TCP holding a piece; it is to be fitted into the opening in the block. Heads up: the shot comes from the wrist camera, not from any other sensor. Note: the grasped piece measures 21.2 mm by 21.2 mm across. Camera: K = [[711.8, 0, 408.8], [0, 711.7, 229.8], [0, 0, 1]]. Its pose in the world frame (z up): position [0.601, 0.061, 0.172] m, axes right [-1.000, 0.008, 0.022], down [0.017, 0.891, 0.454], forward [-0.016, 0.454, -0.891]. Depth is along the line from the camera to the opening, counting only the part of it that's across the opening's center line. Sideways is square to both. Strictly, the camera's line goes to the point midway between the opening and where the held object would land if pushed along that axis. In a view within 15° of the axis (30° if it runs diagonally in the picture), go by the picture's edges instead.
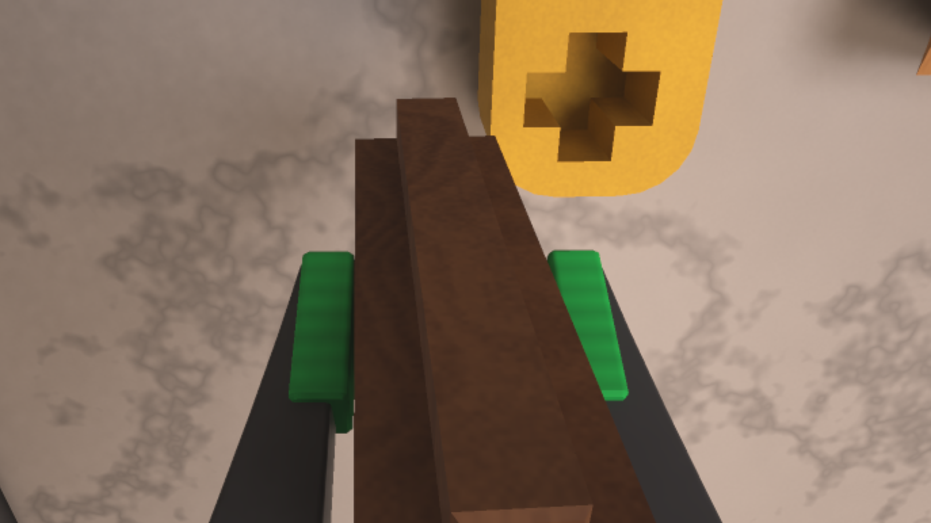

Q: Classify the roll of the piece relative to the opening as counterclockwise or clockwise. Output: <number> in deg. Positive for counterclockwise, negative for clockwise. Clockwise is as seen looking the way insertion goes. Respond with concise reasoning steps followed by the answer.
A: Across its leading end, its midline runs from (360, 163) to (488, 160)
Matched to the opening, that would run from (360, 164) to (488, 159)
So it's rolled about 0°
Answer: 0
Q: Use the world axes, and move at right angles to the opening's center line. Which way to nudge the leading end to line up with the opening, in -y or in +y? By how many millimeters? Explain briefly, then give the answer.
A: Move right ≈ 27.7 mm, along [-0.90, -0.44, 0.00]
Move away from the camera ≈ 6.0 mm, along [-0.44, 0.90, 0.00]
y: 27.7 × -0.44 + 6.0 × 0.9 = -6.8 mm
Answer: -y, 6.8 mm
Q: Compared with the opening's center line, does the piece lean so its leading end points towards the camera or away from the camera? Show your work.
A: Leading end at (424, 162)
50 mm back along its center line: (467, 388)
If it were straight, that would be at (447, 360)
The difference has a component of 35.2 px away from the camera
At about 8.75 px/mm, that's 35.2 / 8.75 = 4.0 mm
Its back end leans asin(4.0 / 50) = 5° that way, so its leading end points towards the camera
Answer: Towards
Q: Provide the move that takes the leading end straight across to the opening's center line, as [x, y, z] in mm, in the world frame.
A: [-27.6, -6.7, 0.0]
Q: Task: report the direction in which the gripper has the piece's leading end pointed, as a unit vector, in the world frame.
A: [0.04, -0.07, -1.00]
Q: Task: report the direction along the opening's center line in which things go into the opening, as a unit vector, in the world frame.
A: [0.00, 0.00, -1.00]
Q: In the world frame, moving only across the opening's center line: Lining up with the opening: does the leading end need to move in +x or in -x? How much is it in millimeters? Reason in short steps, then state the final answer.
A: Move right ≈ 27.7 mm, along [-0.90, -0.44, 0.00]
Move away from the camera ≈ 6.0 mm, along [-0.44, 0.90, 0.00]
x: 27.7 × -0.9 + 6.0 × -0.44 = -27.6 mm
Answer: -x, 27.6 mm
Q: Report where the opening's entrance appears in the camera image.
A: (590, 99)
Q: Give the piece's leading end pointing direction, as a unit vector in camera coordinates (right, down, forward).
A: [-0.06, -0.51, 0.86]
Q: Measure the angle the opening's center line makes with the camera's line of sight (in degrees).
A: 22°
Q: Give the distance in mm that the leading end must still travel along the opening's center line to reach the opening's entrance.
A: 9.4 mm
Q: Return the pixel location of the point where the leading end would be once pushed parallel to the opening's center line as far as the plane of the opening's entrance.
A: (422, 141)
